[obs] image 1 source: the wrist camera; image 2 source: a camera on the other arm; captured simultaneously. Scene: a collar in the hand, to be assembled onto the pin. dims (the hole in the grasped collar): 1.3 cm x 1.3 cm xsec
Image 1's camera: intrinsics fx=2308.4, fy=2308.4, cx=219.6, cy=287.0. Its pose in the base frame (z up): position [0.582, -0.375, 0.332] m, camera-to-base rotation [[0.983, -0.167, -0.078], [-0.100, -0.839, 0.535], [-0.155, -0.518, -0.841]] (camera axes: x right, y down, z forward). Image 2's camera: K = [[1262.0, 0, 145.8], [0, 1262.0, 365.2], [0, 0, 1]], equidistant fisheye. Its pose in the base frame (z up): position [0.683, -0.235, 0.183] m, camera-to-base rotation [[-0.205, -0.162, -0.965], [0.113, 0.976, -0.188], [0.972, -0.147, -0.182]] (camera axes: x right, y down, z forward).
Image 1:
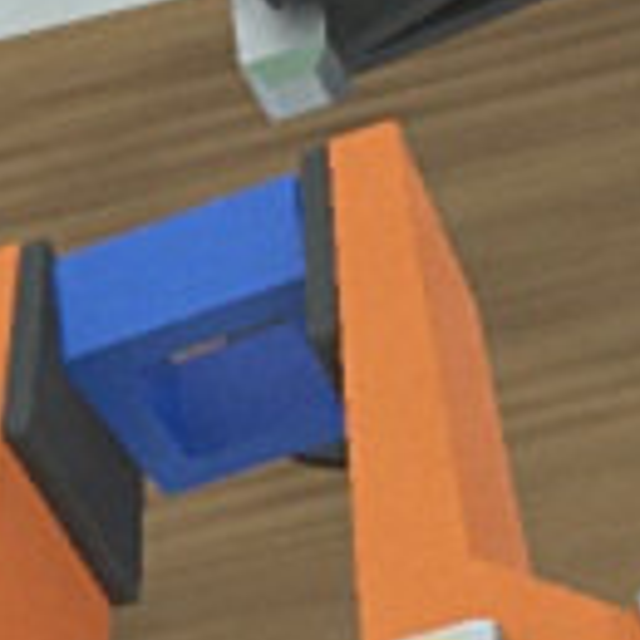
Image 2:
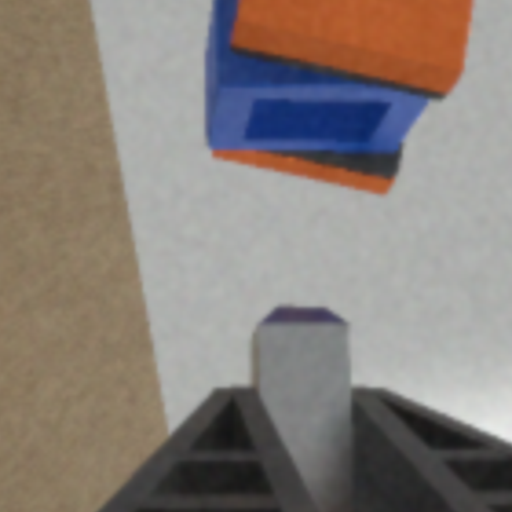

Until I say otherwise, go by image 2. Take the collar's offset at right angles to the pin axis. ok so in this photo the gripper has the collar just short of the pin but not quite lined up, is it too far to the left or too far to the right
too far to the right
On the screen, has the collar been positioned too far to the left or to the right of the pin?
It has been positioned too far to the right.
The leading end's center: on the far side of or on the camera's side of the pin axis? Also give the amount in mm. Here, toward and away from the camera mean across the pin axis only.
8.2 mm to the far side
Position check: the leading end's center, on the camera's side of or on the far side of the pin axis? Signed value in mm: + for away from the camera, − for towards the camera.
8.2
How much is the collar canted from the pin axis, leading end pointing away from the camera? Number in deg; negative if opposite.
3
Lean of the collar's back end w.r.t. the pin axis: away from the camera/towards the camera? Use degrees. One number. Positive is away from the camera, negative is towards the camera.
-3
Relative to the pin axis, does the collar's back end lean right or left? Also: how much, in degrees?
0 degrees
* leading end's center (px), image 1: (219,290)
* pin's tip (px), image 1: (301,95)
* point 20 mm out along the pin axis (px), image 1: (327,280)
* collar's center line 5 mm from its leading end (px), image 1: (228,340)
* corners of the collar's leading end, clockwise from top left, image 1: (48,259), (295,169), (381,319), (152,399)
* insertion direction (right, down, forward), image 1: [-0.08, -0.78, 0.63]
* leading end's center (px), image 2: (314,121)
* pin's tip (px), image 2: (297,311)
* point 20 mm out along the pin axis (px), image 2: (290,95)
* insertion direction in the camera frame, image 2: [0.00, 0.99, -0.17]
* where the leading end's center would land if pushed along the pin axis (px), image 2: (322,328)
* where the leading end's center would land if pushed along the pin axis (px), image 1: (199,100)
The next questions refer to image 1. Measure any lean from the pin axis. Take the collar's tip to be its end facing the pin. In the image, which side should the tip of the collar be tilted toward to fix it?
Right
